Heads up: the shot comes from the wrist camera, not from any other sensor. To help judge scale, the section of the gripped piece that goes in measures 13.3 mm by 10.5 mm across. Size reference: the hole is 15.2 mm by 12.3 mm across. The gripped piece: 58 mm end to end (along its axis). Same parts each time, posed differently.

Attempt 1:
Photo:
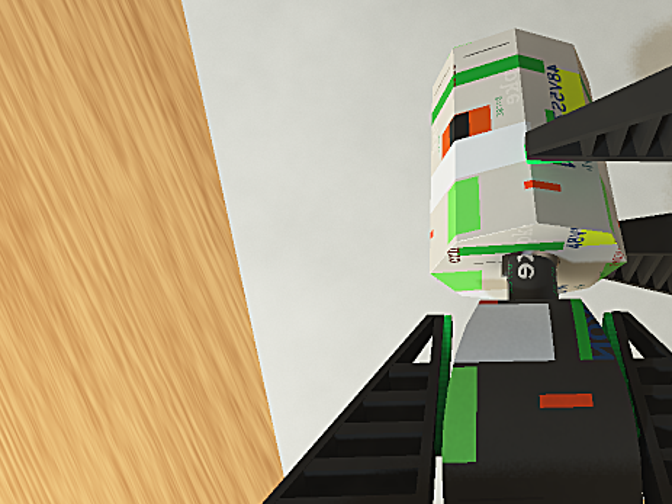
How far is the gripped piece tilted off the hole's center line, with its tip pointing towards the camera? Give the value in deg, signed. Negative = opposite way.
-1

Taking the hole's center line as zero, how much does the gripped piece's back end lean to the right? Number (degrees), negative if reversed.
-3

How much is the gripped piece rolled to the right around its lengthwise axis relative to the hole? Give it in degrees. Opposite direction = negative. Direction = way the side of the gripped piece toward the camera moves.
0
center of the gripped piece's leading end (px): [525, 266]
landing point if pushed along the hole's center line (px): [524, 261]

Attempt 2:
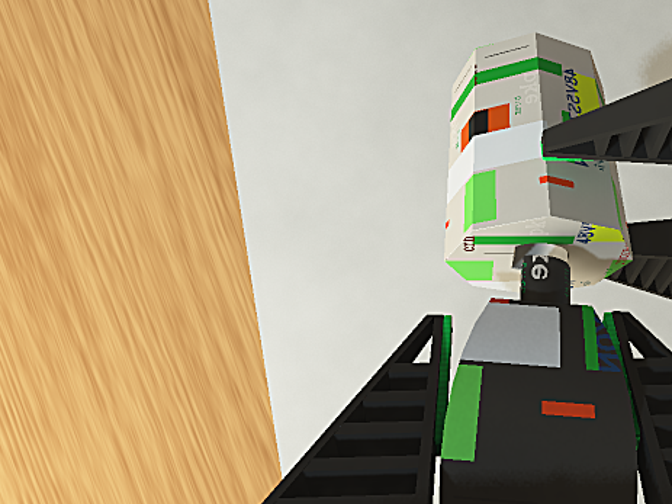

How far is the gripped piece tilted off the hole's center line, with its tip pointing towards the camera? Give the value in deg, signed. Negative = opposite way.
2

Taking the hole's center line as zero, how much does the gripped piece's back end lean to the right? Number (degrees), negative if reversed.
-6

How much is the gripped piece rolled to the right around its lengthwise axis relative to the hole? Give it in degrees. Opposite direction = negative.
-1
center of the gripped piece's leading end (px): [539, 265]
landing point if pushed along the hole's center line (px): [538, 244]

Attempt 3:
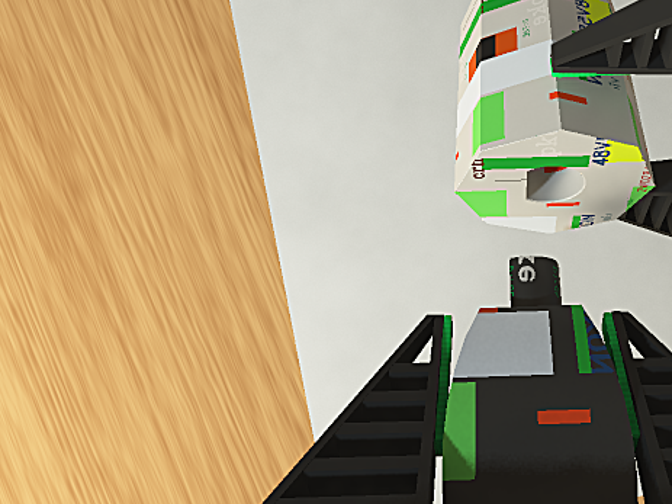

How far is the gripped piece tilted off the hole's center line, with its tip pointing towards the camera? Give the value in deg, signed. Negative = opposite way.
8

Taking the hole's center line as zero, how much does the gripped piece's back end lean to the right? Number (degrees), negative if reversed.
0

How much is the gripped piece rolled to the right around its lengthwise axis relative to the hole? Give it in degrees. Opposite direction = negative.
-1
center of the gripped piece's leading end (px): [527, 264]
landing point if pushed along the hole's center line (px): [524, 205]

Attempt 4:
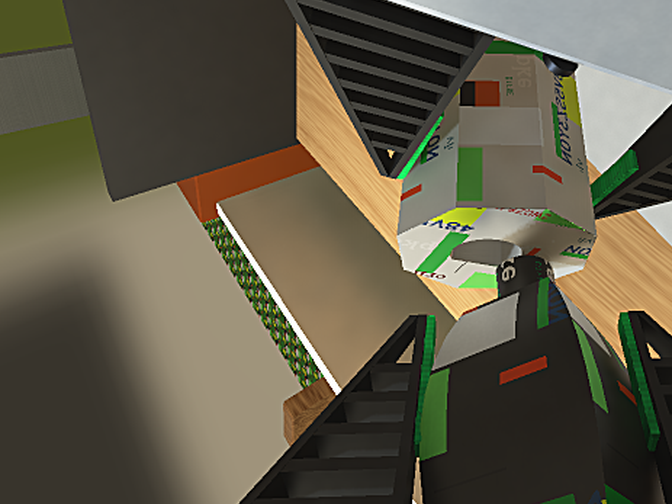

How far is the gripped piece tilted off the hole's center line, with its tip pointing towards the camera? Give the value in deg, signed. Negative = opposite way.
-13

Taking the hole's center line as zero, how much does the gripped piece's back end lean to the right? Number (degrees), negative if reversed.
4

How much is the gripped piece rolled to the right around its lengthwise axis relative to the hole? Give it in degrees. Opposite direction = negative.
35
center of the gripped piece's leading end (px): [522, 273]
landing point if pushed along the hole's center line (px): [522, 261]

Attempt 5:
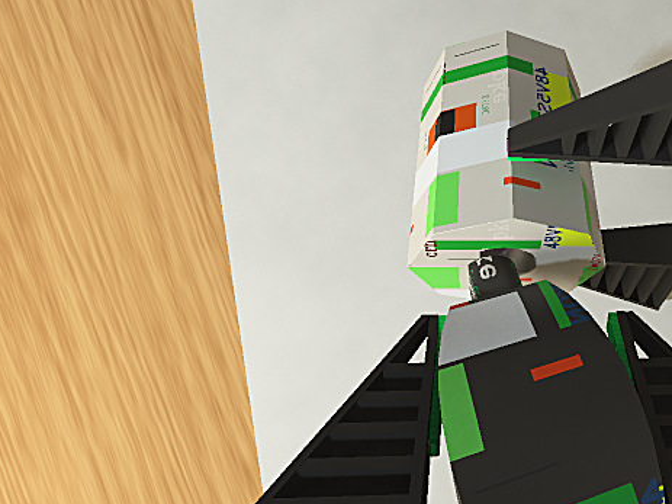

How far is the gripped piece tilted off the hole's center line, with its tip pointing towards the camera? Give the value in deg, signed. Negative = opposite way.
-8

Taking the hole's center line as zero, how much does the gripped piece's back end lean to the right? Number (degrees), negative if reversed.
15

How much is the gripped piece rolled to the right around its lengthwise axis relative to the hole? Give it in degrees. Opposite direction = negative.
-1
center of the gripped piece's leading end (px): [485, 273]
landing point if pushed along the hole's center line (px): [485, 264]

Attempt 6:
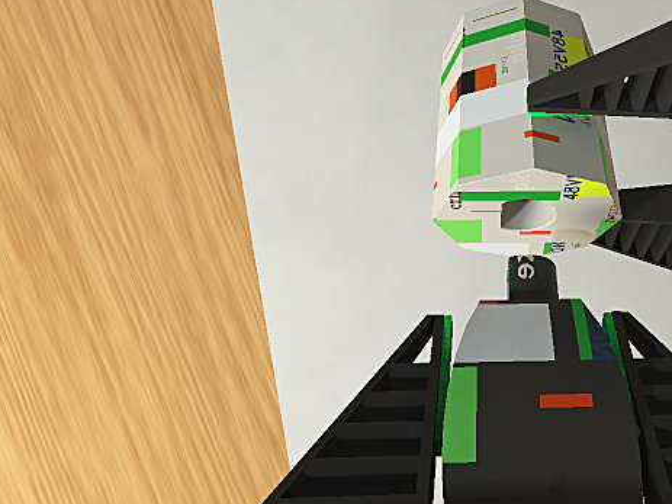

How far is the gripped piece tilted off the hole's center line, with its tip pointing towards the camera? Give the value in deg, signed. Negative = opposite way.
0

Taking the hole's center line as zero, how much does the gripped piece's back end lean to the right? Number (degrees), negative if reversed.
0

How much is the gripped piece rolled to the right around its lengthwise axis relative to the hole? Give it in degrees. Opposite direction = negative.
0
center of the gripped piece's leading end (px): [525, 266]
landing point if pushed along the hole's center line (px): [522, 216]

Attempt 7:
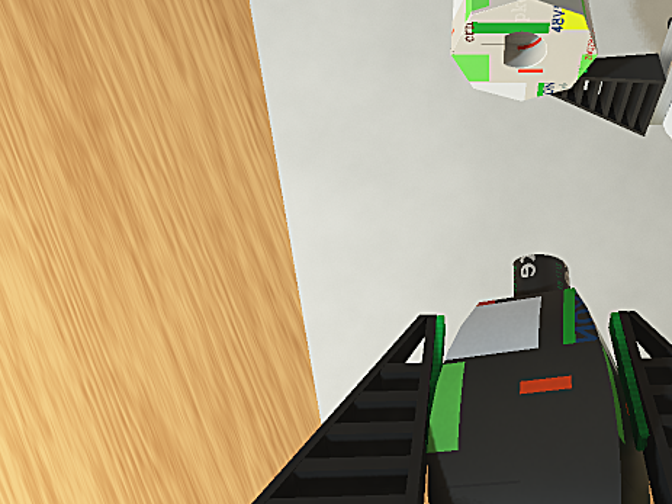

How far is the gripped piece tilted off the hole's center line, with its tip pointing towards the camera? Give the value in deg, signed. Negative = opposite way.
-6

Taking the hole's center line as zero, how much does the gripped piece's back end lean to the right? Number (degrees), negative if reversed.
-1

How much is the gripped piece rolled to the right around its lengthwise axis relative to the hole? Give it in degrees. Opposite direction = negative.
-20
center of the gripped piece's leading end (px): [537, 269]
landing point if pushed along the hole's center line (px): [523, 46]

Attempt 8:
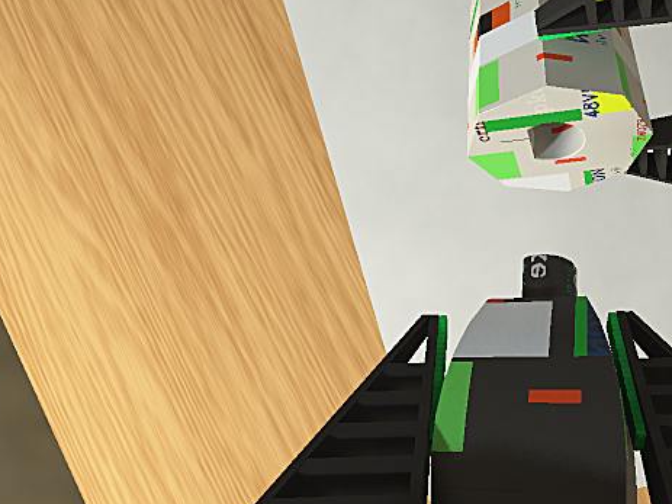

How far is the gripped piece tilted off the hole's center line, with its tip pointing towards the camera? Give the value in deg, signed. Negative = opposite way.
-2

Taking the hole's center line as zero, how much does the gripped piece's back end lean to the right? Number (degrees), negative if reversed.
-5

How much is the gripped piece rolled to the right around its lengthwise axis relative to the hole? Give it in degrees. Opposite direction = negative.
-2
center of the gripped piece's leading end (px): [545, 267]
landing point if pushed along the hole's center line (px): [538, 163]
